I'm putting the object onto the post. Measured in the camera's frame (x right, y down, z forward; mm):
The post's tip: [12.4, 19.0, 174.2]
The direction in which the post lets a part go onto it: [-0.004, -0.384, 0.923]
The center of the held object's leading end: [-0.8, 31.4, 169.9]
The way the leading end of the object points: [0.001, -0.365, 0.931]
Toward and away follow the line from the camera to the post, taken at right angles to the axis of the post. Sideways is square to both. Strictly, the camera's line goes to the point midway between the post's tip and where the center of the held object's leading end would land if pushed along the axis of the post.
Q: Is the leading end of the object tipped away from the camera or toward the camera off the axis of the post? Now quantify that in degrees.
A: Away, 1.2°
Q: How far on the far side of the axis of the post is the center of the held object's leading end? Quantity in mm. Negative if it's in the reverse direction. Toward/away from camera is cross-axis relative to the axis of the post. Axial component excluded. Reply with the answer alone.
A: 9
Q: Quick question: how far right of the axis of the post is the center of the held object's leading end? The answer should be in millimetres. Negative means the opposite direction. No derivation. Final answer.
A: -14
